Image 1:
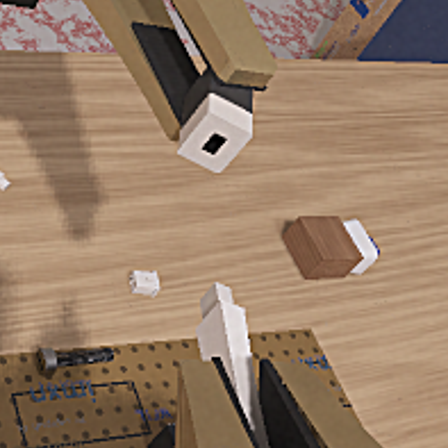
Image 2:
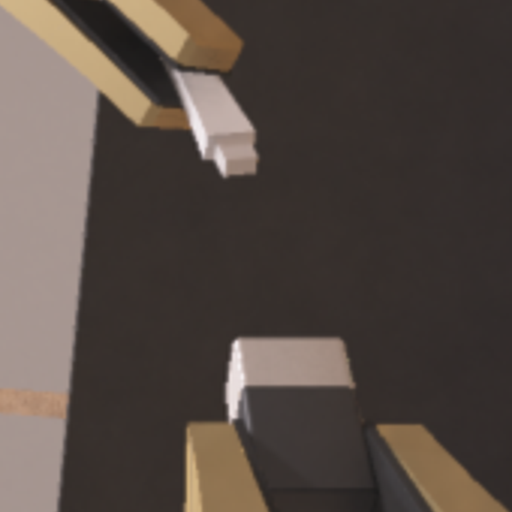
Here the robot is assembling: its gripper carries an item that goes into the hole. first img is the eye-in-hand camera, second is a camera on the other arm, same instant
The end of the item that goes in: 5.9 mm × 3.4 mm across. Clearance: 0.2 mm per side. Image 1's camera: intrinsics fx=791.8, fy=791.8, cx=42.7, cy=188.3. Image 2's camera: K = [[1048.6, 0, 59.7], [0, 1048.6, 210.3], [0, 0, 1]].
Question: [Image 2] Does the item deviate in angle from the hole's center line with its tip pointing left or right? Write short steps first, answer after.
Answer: Tip at (240, 166)
30 mm back along its center line: (197, 84)
If it were straight, that would be at (223, 70)
The difference has a component of 28.1 px left
At about 5.11 px/mm, that's 28.1 / 5.11 = 5.5 mm
Its rear end leans asin(5.5 / 30) = 11° that way, so its tip points right
So: Right

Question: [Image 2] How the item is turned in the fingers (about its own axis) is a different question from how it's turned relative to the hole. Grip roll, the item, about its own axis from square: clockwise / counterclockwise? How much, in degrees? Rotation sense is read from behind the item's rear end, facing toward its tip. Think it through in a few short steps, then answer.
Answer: Across its tip, its midline runs from (224, 168) to (256, 165)
Square in the fingers, that would run from (226, 162) to (254, 171)
So it's rolled about 26° clockwise
So: 26 deg clockwise

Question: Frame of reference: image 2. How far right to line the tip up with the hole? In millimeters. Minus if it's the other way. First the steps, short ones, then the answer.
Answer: Tip at (240, 166), hole at (283, 368)
Gap along the axis ≈ 47.6 mm
Pushed straight in, it lands at (277, 378)
Its miss has a component of 7.4 px left
Scale that way ≈ 7.17 px/mm
Offset = 7.4 / 7.17 = 1.0 mm
So: 1.0

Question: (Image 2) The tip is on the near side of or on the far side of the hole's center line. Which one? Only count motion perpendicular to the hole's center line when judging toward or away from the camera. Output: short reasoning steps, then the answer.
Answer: Image 2: tip at (240, 166), hole at (283, 368)
Image 1: tip at (214, 293), hole at (214, 144)
Let g be the gap along the axis, d the offset away from image 2's camera, and s the offset to the right in image 2
s ≈ -1.0 mm
In image 2 it looks 35.7 mm out along the axis: 0.78 g - 0.63 d = 35.7
In image 1 it looks 30.0 mm out along the axis: 0.62 g + 0.54 d + 0.58 s = 30.0
Solving: g = 47.5 mm, d = 2.1 mm
So: Far side

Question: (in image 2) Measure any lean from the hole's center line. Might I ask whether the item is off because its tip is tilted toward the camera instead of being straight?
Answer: Yes

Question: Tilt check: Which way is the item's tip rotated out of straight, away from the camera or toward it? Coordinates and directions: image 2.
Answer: The tip is rotated 3° toward the camera.
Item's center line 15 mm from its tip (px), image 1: (225, 349)
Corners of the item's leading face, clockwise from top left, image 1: (215, 281), (229, 287), (213, 305), (199, 300)
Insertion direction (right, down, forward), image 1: [0.20, -0.66, 0.72]
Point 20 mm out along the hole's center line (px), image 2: (265, 268)
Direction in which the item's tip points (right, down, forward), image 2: [0.15, 0.58, -0.80]
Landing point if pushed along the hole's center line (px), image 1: (223, 146)

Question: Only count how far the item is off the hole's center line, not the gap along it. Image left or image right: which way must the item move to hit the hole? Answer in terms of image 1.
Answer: Image left

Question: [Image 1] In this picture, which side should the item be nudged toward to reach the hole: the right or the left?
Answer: It should be nudged toward the left.
